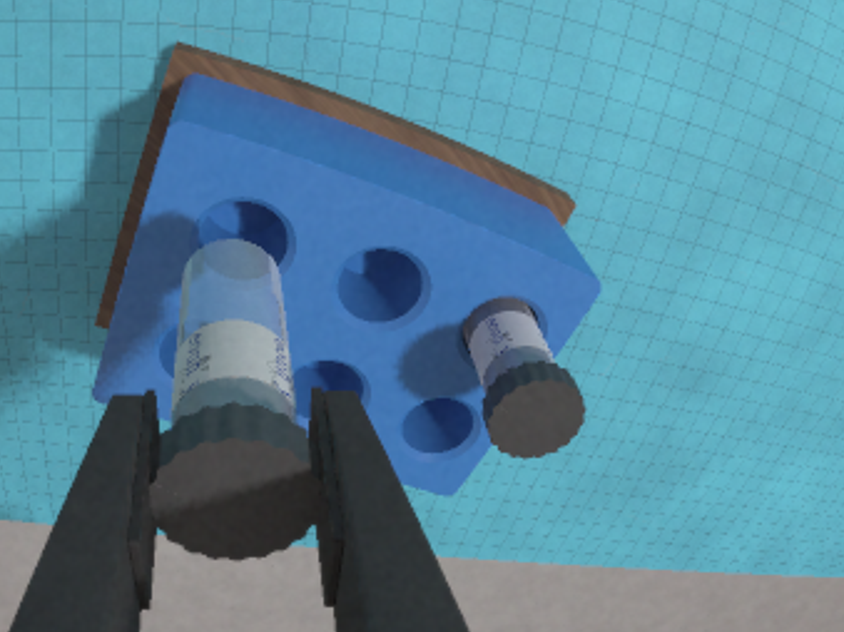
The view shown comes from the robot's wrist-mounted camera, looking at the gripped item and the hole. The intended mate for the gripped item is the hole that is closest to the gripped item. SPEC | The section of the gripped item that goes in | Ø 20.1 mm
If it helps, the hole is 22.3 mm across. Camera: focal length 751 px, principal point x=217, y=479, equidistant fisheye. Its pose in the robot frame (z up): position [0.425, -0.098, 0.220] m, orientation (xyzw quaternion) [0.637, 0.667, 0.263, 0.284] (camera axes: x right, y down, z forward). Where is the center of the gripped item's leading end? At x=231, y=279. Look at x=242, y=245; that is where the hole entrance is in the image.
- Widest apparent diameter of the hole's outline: 91 px
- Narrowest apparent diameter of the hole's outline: 79 px
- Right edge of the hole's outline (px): x=288, y=248
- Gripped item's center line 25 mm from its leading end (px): x=232, y=347
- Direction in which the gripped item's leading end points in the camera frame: [0.00, -0.70, 0.71]
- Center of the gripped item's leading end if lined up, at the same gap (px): x=240, y=311
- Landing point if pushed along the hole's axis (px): x=235, y=217
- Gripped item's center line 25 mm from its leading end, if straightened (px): x=227, y=349
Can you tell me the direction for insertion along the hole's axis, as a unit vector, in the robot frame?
[0.00, 0.00, -1.00]
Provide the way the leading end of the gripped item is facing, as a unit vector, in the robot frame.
[0.02, -0.04, -1.00]
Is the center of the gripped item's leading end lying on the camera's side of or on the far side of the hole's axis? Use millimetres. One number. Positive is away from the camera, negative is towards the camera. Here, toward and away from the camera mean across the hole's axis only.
-7.7
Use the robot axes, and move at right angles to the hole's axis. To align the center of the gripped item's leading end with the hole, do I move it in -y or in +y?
+y
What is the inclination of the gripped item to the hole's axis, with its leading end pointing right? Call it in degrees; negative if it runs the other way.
-2
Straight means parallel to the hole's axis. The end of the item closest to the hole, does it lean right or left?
It leans left.
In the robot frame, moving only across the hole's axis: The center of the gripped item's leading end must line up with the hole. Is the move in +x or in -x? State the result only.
+x
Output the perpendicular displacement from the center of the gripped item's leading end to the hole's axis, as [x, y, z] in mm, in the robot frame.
[7.7, 2.2, 0.0]
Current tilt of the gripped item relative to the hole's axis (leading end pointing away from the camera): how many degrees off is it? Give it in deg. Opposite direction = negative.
1
